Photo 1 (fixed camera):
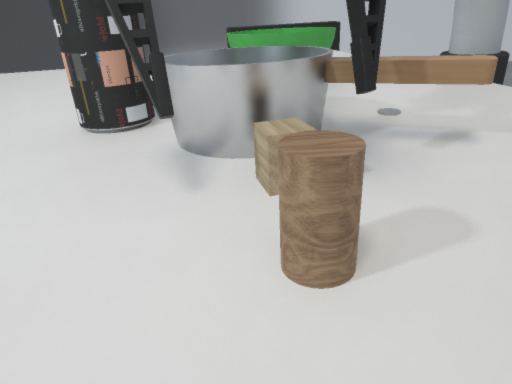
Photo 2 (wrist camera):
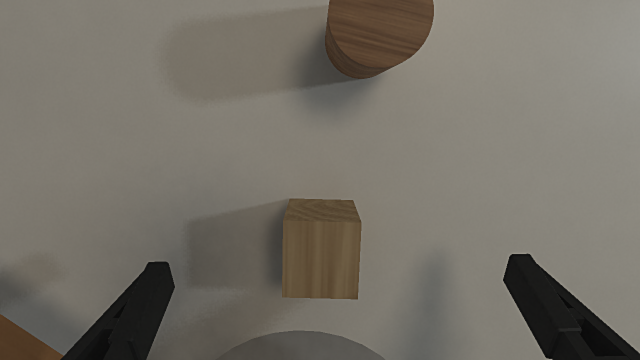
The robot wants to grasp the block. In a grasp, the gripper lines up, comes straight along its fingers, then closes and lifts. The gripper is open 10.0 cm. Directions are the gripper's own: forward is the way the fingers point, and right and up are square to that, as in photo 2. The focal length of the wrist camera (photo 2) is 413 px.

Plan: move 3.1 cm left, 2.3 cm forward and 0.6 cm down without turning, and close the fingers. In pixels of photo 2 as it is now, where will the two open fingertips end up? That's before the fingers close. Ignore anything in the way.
(106, 244) and (387, 238)

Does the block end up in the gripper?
Yes
